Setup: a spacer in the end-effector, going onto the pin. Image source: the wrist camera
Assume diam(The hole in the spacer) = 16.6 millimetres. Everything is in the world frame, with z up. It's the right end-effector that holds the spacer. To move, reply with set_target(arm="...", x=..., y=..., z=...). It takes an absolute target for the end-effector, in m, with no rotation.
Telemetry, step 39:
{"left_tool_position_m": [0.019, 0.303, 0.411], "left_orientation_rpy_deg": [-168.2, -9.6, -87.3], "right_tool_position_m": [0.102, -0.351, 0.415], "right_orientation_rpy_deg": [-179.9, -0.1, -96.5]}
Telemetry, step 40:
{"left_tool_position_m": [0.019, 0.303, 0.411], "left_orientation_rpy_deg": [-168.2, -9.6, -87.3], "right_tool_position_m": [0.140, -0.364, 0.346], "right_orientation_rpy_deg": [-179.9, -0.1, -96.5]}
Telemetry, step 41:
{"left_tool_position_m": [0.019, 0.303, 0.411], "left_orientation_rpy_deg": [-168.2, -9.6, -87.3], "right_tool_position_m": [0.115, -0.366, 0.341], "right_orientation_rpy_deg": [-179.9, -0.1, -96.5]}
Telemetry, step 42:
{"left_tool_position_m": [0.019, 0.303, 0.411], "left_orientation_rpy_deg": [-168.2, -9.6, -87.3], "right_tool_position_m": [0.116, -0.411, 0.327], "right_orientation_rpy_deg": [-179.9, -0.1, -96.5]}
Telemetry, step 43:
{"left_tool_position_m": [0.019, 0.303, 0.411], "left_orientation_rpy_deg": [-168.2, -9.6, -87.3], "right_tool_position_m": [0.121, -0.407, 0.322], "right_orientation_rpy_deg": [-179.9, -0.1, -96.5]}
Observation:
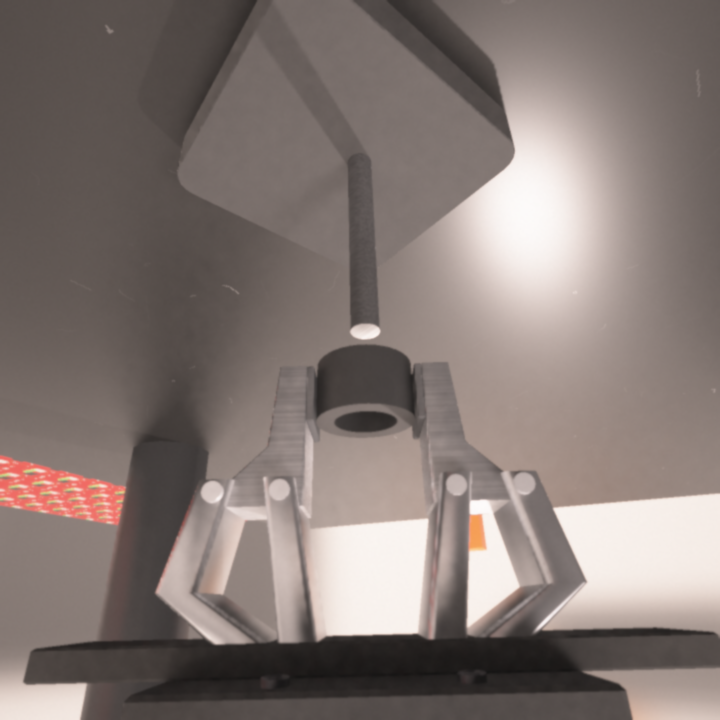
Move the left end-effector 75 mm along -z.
set_target(arm="left", x=0.019, y=0.303, z=0.336)
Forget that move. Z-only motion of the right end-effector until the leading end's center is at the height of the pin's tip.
set_target(arm="right", x=0.121, y=-0.407, z=0.312)
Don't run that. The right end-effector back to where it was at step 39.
set_target(arm="right", x=0.102, y=-0.351, z=0.415)
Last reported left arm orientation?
[-168.2, -9.6, -87.3]
